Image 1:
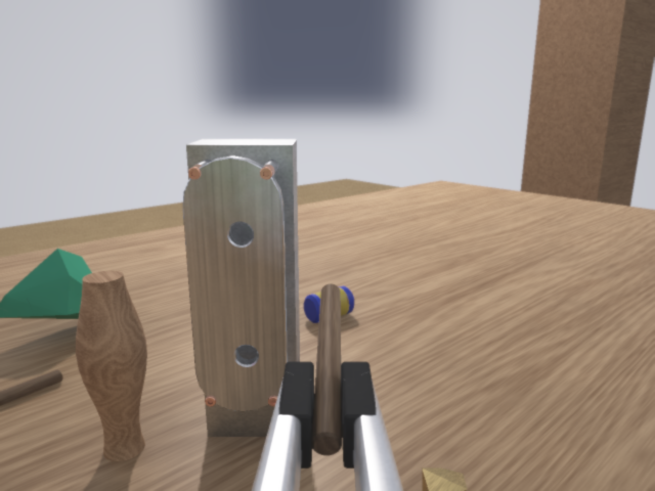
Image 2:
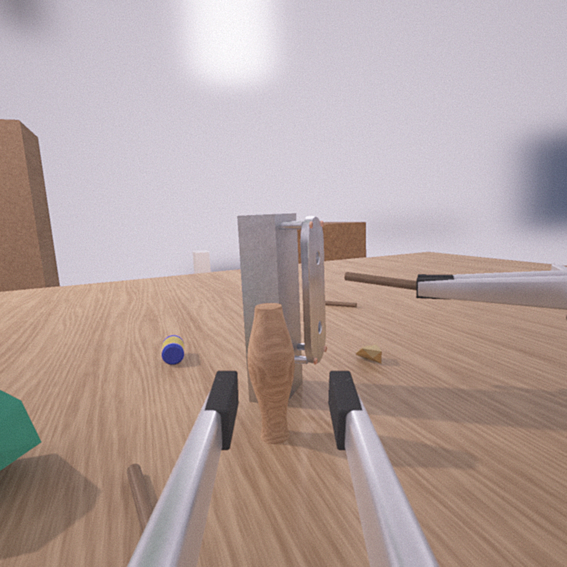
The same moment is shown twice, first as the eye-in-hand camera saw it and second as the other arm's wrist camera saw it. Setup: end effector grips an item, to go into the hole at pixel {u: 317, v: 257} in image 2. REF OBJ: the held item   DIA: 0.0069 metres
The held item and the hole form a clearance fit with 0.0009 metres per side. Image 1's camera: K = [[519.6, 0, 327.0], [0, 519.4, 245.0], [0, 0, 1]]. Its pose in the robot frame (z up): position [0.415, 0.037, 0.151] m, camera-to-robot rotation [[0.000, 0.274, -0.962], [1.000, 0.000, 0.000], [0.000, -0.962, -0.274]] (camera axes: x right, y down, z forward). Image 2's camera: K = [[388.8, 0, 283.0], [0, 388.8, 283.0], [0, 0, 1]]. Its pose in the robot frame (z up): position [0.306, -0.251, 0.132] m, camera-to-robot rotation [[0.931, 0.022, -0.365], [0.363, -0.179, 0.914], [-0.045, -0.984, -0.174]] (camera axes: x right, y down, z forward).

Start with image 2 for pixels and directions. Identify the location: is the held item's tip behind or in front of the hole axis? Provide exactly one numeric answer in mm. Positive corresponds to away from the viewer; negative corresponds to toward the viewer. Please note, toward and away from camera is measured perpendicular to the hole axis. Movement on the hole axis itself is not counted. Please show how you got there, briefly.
Image 2: tip at (345, 275), hole at (317, 257)
Image 1: tip at (330, 291), hole at (240, 234)
Let g be the gap along the axis, d the offset away from image 2's camera, and s the offset downward in image 2
s ≈ 13.2 mm
In image 2 it looks 20.7 mm out along the axis: 0.96 g + 0.28 d - 0.01 s = 20.7
In image 1 it looks 37.6 mm across the axis (right is positive): 0.9 d + 0.43 s = 37.6
Solving: g = 11.4 mm, d = 35.5 mm
=> 35.5
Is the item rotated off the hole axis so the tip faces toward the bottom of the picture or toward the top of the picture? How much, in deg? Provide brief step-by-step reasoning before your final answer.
Tip at (345, 275)
30 mm back along its center line: (385, 281)
If it were straight, that would be at (385, 276)
The difference has a component of 4.8 px toward the bottom of the picture
At about 1.36 px/mm, that's 4.8 / 1.36 = 3.5 mm
Its back end leans asin(3.5 / 30) = 7° that way, so its tip points toward the top of the picture
=> 7° up
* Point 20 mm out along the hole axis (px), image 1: (230, 249)
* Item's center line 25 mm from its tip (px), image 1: (329, 328)
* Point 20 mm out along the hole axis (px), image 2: (346, 257)
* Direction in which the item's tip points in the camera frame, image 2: [-0.92, -0.14, 0.36]
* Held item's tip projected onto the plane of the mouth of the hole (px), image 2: (330, 275)
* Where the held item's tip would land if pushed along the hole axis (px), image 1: (330, 280)
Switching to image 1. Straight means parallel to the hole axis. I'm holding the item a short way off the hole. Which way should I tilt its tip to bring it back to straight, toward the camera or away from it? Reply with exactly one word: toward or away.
away
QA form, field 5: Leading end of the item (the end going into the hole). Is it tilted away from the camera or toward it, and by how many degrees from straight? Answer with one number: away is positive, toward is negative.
-7°
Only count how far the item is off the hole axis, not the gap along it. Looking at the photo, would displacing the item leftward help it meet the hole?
Yes
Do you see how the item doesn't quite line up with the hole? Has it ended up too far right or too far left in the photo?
It's ended up too far right.
